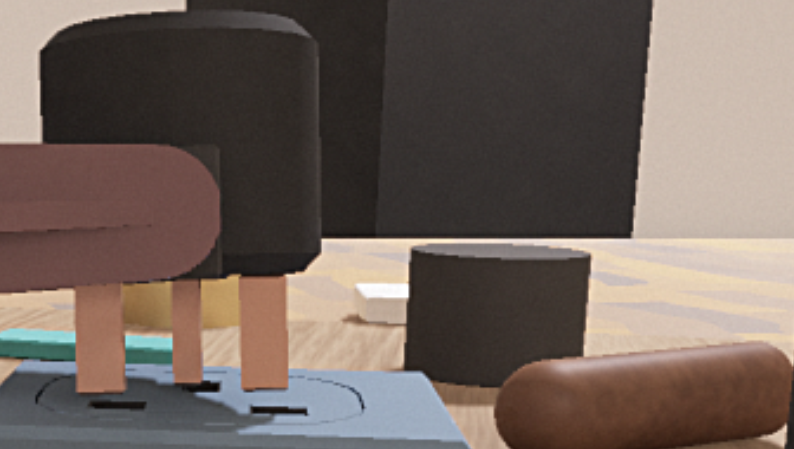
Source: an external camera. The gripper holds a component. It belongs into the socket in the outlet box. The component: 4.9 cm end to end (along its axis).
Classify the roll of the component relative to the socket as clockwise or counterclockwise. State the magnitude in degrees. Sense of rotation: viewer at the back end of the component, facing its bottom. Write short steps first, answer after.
Across its bottom, its midline runs from (86, 390) to (287, 385)
Matched to the socket, that would run from (86, 390) to (287, 385)
So it's rolled about 0°
=> 0°

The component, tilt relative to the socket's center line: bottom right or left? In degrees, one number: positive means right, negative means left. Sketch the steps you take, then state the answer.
Bottom at (186, 387)
30 mm back along its center line: (181, 172)
If it were straight, that would be at (192, 171)
The difference has a component of 11.3 px left
At about 7.26 px/mm, that's 11.3 / 7.26 = 1.6 mm
Its back end leans asin(1.6 / 30) = 3° that way, so its bottom points right
=> 3

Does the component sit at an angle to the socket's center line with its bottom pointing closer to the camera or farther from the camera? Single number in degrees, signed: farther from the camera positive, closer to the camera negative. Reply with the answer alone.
-6
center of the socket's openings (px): (199, 395)
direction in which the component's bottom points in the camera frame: [0.03, 0.99, 0.11]
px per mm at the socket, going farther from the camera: 1.3
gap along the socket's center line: 1.4 mm
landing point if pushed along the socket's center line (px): (185, 397)
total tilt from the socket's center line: 7°
